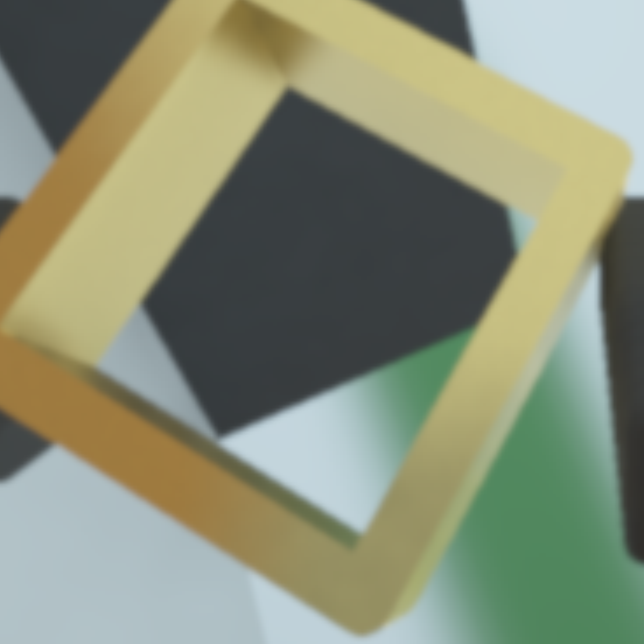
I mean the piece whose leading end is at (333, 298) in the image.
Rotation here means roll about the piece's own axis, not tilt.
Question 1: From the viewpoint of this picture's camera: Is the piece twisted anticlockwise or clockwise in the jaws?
clockwise
